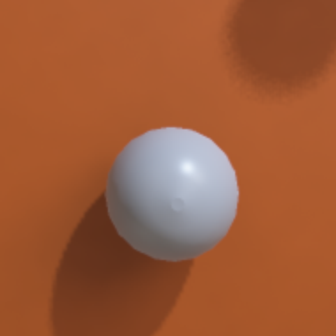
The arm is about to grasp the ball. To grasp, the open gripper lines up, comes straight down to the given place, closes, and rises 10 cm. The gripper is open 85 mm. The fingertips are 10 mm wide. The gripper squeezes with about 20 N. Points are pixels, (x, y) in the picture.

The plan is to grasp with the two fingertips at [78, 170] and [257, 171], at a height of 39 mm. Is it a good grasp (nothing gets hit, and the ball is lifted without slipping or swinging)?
Yes
